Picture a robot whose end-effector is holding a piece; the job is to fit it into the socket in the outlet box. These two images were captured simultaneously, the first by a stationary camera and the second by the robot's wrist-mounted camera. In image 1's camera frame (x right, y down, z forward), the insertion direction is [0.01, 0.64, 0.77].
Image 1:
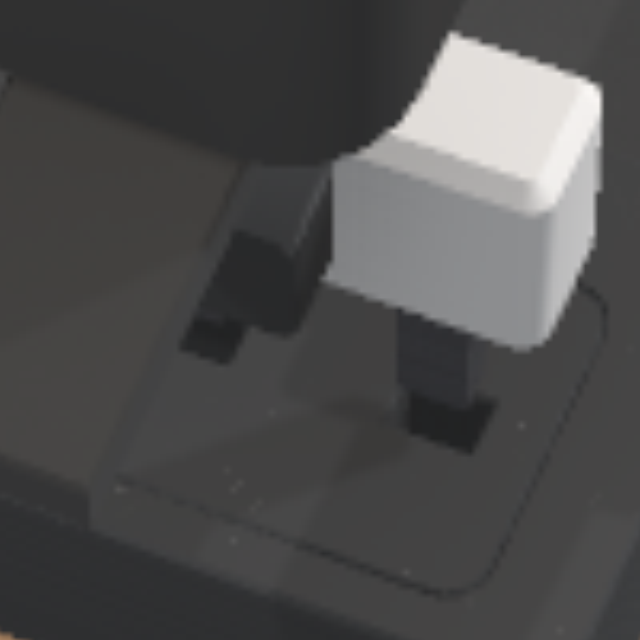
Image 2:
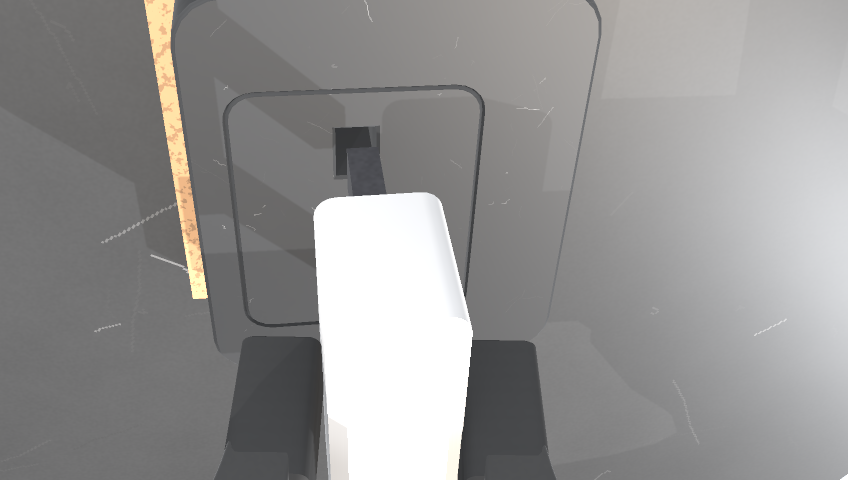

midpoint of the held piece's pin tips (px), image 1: (317, 339)
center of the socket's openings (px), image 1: (318, 367)
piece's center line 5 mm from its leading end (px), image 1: (317, 306)
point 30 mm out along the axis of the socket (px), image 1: (320, 158)
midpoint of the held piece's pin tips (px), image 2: (362, 229)
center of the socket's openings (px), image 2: (356, 217)
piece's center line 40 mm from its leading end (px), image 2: (397, 475)
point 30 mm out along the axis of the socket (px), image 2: (379, 382)
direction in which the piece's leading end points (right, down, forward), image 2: [-0.14, -0.66, 0.74]
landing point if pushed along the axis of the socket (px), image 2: (360, 214)
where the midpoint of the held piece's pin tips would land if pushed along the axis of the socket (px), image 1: (316, 361)
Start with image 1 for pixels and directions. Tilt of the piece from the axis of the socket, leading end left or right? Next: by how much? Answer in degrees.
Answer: 0.0°
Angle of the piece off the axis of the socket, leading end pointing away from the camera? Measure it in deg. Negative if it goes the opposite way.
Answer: 0.0
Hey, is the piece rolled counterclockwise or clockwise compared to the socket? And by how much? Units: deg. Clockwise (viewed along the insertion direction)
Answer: counterclockwise, 0.5°
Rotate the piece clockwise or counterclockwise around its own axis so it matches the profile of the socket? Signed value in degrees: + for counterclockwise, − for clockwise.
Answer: -0.5
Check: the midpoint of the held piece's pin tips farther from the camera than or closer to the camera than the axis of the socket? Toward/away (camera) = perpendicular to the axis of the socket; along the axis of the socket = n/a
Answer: farther
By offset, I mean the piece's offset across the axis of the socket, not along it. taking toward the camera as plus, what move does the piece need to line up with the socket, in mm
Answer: +0.7 mm
